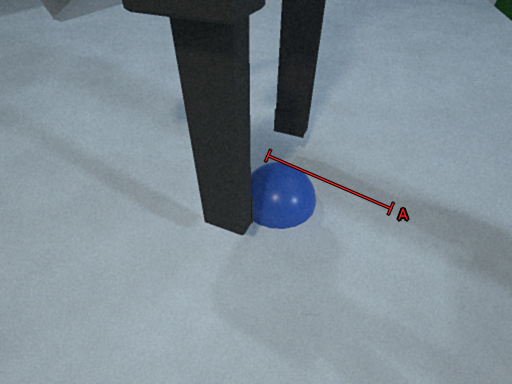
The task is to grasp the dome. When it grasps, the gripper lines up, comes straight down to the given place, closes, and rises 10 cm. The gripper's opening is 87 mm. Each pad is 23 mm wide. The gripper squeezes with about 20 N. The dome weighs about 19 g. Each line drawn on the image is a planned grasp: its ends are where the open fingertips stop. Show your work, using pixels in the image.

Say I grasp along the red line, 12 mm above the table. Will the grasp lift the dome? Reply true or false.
Open fingertips: (268, 155) and (390, 208)
Way in: clear.
The fingers overlap it by 10 mm from their tips.
They only catch its edge, so the first finger pushes it aside.
Answer: false
